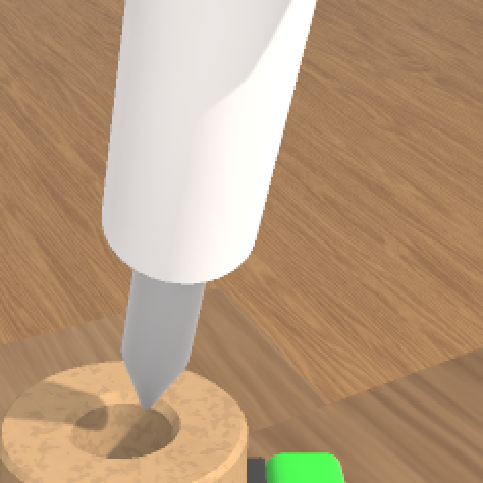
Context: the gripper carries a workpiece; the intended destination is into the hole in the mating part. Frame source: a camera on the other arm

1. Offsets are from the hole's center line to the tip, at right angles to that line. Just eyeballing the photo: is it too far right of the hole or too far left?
It's too far right.
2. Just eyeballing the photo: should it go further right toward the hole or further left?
It should go further left.
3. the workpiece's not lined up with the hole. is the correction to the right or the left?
to the left
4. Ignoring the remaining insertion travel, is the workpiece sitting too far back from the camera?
Yes.
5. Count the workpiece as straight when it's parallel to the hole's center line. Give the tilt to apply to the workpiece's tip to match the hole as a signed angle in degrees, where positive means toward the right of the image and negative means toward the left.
+5.9°
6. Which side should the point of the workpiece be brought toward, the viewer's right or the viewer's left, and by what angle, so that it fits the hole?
The viewer's right, 5.9°
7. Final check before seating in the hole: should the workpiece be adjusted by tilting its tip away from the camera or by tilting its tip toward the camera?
It should be adjusted by tilting its tip 24.7° toward the camera.
